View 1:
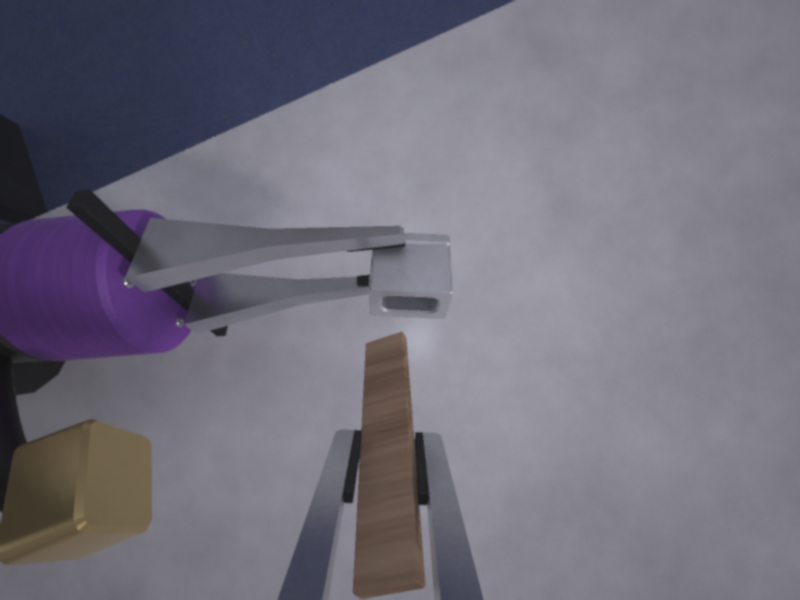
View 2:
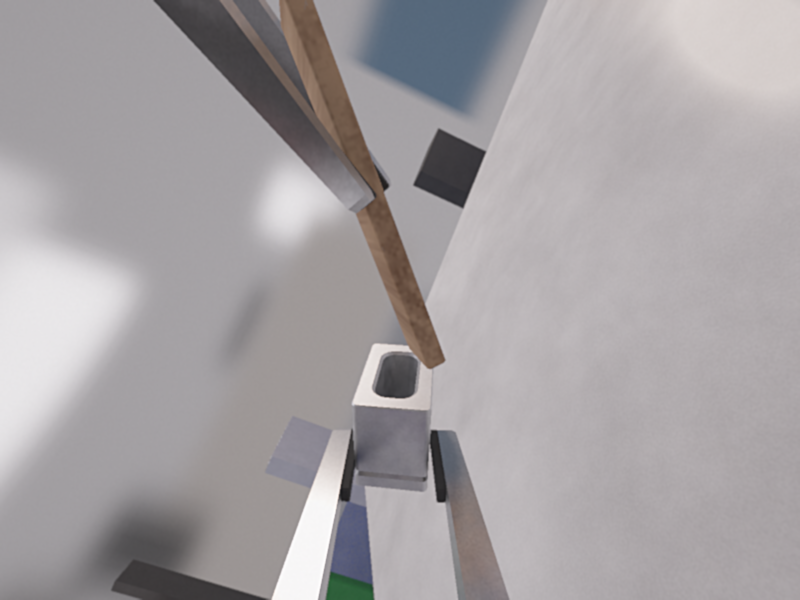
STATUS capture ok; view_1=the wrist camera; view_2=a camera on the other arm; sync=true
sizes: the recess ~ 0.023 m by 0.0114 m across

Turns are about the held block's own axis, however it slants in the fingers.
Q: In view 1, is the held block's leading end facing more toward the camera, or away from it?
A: Away
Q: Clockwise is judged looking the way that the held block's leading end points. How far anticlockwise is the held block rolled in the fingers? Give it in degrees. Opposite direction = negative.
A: +24
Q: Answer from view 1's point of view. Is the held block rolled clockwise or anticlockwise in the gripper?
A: Anticlockwise
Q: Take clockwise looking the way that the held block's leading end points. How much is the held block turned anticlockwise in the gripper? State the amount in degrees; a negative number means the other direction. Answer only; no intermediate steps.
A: +24
